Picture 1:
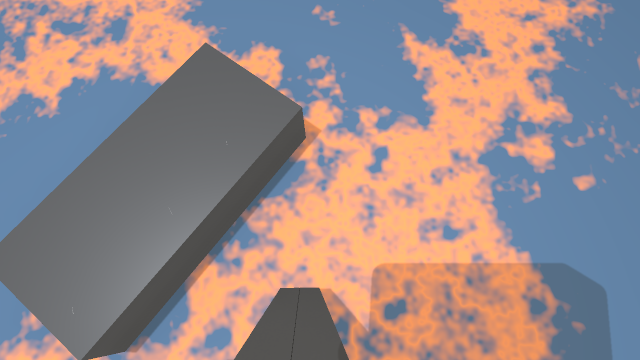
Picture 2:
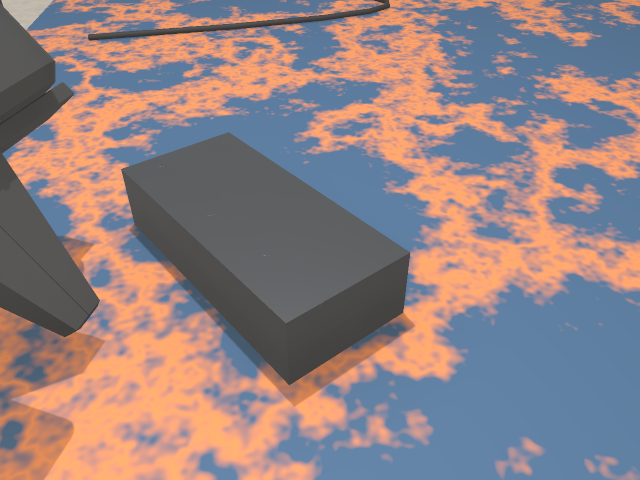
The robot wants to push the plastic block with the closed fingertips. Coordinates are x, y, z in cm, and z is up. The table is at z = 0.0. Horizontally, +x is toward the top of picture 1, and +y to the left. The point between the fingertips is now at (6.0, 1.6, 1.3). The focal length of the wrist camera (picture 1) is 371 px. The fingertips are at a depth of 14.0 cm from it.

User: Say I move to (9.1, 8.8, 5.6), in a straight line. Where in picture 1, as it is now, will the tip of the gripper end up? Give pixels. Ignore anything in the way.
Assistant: (51, 183)

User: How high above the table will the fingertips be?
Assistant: 5.6 cm

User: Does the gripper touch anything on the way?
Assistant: No
